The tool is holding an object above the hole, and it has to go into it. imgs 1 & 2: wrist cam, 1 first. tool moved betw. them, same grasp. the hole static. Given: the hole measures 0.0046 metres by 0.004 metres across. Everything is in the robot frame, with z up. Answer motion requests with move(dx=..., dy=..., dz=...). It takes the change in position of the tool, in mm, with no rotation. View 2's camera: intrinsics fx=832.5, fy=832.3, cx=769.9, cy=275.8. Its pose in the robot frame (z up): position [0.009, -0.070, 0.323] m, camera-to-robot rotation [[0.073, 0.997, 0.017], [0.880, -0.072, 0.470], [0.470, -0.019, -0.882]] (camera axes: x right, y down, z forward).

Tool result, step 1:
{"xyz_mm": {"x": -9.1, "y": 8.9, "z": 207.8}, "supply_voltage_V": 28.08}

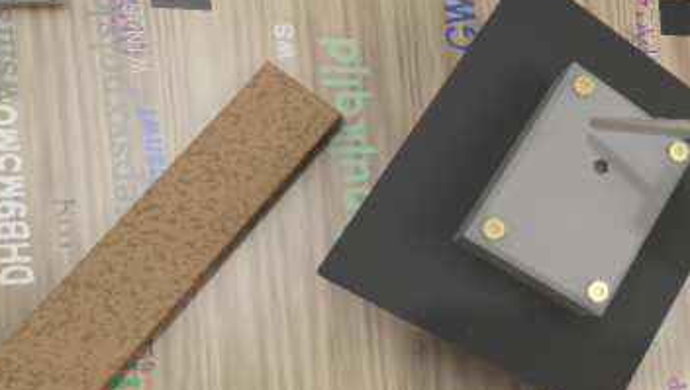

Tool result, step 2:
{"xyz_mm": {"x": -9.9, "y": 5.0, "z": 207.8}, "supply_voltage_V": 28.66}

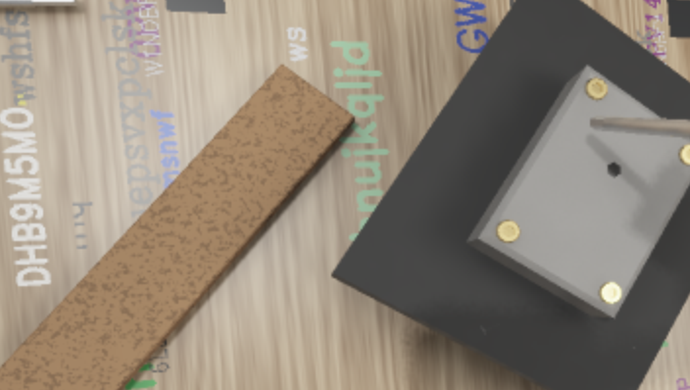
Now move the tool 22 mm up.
move(dx=0.0, dy=0.0, dz=22.0)
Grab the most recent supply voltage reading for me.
28.66 V
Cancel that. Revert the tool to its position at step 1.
move(dx=0.8, dy=3.9, dz=0.0)
